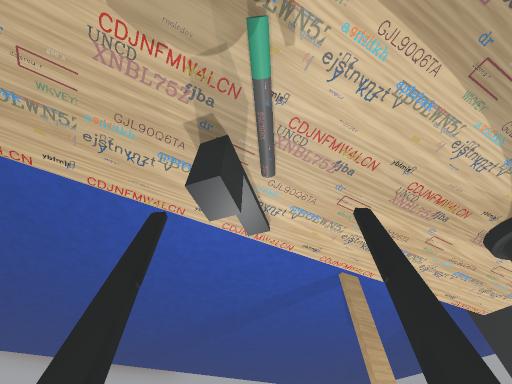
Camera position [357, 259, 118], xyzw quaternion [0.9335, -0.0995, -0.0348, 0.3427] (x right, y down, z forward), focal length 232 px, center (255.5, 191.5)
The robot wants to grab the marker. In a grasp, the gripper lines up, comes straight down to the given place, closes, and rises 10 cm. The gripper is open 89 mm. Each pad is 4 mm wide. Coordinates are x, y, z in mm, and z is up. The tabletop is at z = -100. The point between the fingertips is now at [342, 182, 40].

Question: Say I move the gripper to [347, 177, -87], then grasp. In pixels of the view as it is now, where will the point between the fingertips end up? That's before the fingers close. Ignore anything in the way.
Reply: [263, 115]

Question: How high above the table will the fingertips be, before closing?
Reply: 13 mm

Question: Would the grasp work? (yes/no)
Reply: no

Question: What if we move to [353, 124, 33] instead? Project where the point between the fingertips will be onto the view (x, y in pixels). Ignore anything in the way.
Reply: [292, 262]

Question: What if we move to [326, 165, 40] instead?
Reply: [236, 238]
